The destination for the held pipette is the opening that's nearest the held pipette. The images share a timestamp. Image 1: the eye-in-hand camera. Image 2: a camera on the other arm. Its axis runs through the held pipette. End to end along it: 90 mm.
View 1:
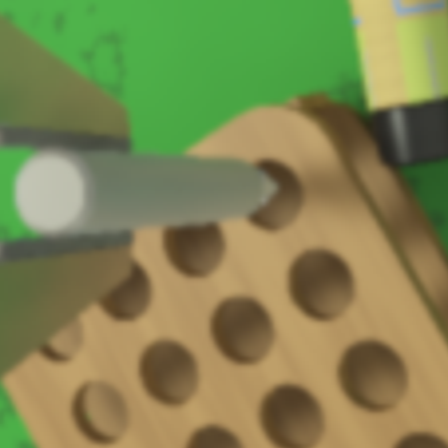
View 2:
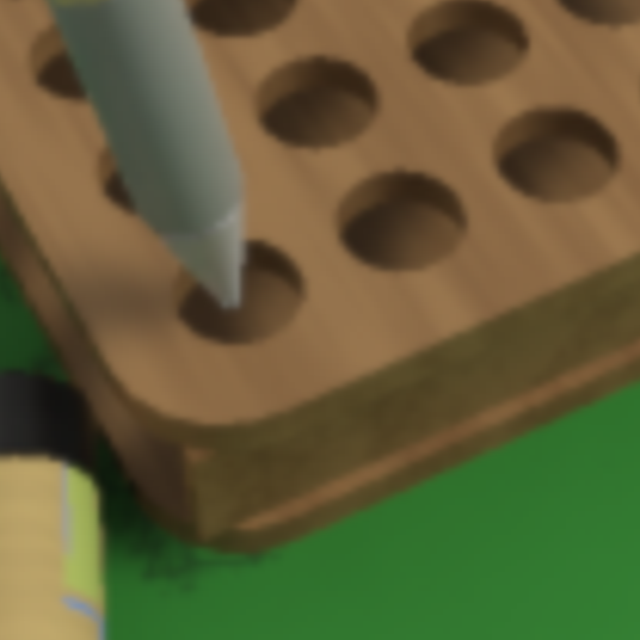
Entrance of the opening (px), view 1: (269, 195)
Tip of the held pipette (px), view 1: (271, 187)
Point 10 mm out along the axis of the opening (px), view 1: (247, 202)
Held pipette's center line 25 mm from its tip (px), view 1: (228, 188)
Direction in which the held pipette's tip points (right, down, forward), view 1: [0.30, -0.01, 0.95]
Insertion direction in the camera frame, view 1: [0.41, -0.13, 0.90]
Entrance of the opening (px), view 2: (237, 290)
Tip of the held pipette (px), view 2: (230, 299)
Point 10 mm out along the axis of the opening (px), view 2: (231, 232)
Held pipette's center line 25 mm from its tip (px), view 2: (181, 172)
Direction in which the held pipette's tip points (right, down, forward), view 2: [0.20, 0.44, 0.88]
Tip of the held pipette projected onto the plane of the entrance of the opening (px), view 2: (230, 301)
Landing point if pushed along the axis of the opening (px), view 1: (272, 187)
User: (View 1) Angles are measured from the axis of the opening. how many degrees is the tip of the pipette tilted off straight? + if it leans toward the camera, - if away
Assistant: -8.4°
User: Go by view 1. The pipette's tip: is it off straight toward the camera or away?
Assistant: Away, by 8.4°.
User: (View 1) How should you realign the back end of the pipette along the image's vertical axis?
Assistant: Tilt it down
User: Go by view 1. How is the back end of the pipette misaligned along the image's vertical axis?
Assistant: Tilted up
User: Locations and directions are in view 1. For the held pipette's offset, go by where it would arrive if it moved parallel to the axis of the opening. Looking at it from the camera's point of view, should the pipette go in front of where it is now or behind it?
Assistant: behind
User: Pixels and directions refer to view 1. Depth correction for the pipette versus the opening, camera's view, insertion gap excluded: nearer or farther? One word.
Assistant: farther
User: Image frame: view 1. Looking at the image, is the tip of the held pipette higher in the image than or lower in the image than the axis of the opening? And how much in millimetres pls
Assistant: 1.2 mm higher
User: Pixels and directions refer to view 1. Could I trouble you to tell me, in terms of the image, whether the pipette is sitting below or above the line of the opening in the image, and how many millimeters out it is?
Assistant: Above, 1.2 mm
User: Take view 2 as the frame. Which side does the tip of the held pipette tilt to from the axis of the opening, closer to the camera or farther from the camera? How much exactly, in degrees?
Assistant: 5.9° farther
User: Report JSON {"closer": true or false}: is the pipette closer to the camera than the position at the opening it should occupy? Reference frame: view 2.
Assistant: {"closer": true}
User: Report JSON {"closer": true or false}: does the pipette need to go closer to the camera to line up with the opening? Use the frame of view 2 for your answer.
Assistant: {"closer": false}
